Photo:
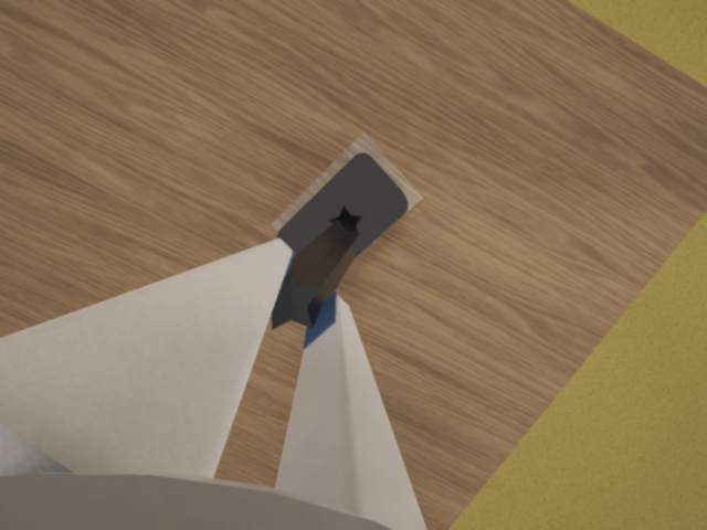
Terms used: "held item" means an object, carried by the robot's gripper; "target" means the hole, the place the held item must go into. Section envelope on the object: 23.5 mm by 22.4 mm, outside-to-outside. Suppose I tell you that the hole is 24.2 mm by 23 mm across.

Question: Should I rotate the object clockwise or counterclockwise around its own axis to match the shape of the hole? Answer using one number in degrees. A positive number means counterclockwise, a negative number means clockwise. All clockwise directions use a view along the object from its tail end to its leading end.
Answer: 1
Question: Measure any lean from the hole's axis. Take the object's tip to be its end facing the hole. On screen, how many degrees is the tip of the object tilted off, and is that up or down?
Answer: 2°, down
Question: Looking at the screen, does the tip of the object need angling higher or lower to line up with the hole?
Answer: Higher
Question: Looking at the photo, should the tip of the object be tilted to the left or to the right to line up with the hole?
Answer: To the left.
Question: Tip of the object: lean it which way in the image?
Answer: Left
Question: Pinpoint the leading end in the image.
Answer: (340, 241)
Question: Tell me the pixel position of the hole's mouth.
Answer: (346, 223)
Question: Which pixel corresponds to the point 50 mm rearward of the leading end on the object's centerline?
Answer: (320, 264)
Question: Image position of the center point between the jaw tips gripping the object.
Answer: (302, 284)
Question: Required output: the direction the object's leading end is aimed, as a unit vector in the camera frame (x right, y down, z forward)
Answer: [0.15, -0.27, 0.95]
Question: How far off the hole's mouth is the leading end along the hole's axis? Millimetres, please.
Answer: Can't tell exactly when looking along the axis: probably 23 to 52 mm. A look from the side would help.
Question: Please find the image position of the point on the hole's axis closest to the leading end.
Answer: (340, 240)
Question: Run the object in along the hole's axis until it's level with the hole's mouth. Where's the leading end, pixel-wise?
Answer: (346, 223)
